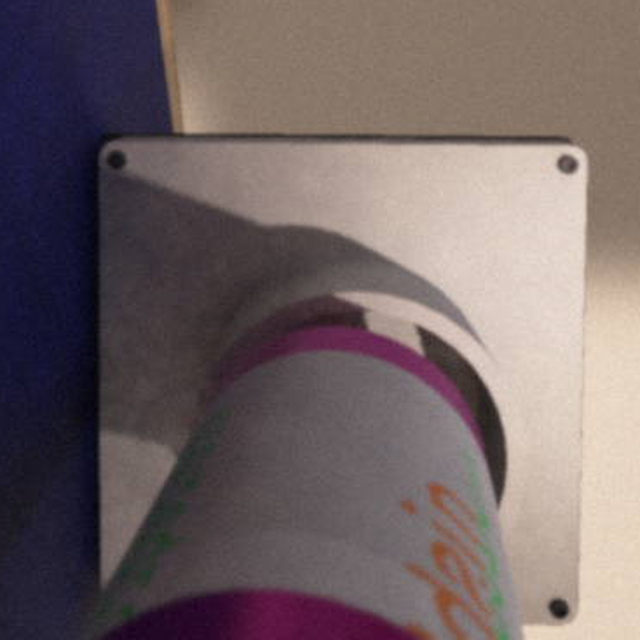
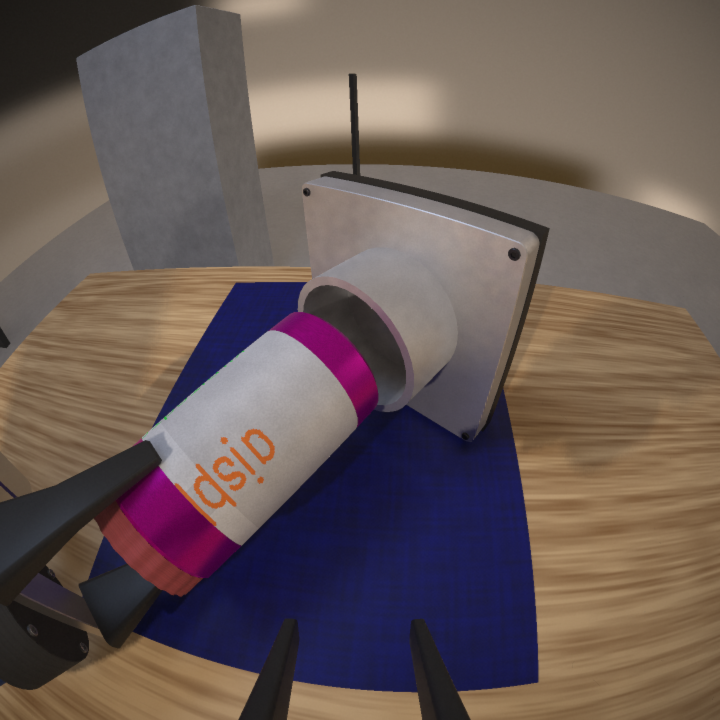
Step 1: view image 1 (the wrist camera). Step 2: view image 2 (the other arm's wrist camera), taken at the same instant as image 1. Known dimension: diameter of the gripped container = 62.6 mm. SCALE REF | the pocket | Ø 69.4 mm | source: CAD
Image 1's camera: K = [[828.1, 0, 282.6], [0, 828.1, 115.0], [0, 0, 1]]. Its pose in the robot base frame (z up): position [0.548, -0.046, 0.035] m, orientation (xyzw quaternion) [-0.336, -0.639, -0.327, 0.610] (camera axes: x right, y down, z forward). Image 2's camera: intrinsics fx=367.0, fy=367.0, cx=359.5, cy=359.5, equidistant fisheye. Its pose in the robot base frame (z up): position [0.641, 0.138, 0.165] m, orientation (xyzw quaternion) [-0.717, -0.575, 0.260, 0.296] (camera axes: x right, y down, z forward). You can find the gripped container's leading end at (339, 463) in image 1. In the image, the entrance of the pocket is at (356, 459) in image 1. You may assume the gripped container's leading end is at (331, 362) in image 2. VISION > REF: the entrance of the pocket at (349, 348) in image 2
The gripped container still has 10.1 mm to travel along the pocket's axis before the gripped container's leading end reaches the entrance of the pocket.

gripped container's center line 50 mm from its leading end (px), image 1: (316, 614)
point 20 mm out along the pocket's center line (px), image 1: (360, 503)
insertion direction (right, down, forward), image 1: [0.04, -0.04, 1.00]
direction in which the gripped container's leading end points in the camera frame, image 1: [0.14, -0.07, 0.99]
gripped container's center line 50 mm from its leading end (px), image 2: (256, 430)
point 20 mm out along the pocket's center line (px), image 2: (321, 370)
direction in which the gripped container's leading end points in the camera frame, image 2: [0.64, -0.61, 0.47]
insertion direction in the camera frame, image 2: [0.67, -0.53, 0.53]
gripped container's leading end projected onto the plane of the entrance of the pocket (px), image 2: (345, 351)
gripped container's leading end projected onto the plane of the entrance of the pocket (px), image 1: (338, 443)
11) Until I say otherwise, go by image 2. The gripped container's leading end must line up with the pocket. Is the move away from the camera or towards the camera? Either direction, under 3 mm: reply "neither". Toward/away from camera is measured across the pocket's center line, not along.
towards
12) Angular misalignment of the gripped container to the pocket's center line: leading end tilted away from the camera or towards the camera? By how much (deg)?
towards, 3 degrees
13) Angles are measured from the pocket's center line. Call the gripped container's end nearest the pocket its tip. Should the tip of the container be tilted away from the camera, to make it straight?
Yes
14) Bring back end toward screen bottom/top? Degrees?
Toward screen top, 5°
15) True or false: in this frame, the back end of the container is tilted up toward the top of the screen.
False
